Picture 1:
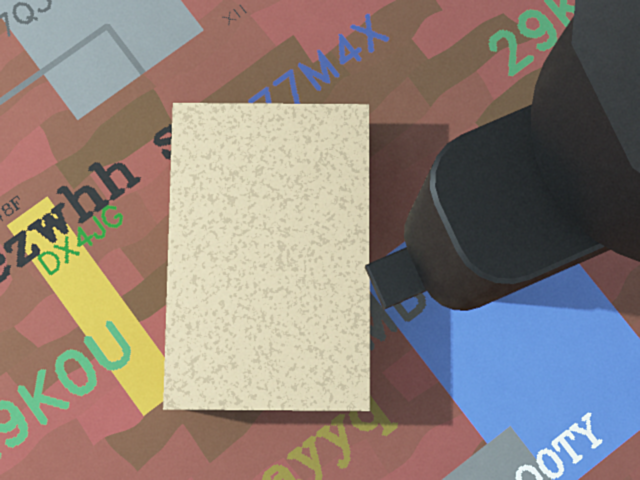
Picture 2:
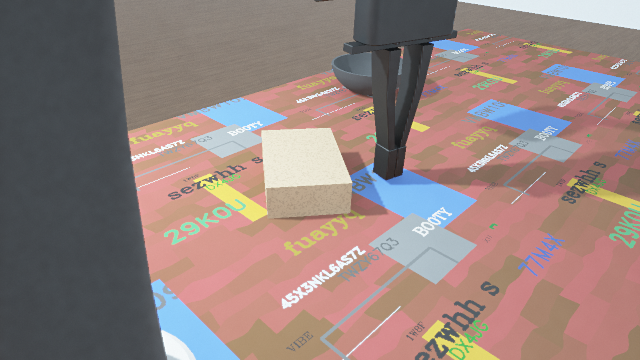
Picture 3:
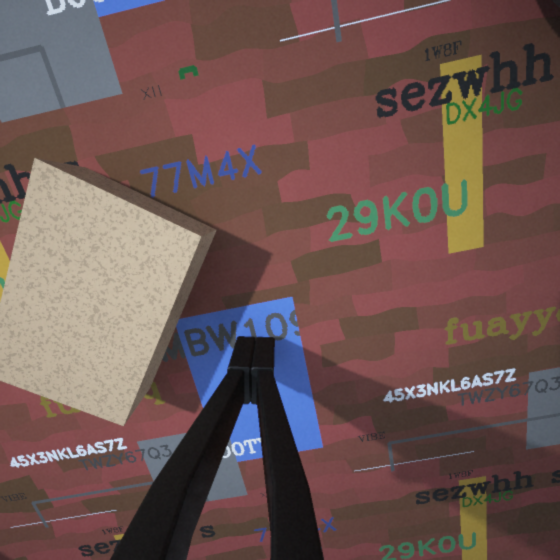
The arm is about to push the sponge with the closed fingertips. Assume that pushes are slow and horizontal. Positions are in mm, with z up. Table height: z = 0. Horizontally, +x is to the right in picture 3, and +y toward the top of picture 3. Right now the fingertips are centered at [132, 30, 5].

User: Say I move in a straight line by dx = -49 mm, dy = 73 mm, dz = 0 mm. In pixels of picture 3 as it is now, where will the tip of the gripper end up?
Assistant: [151, 216]

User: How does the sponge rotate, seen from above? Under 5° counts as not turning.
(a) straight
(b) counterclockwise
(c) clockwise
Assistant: b

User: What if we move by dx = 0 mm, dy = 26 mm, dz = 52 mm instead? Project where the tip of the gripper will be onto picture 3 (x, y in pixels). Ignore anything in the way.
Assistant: [242, 362]

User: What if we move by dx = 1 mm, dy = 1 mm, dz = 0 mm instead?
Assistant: [257, 350]
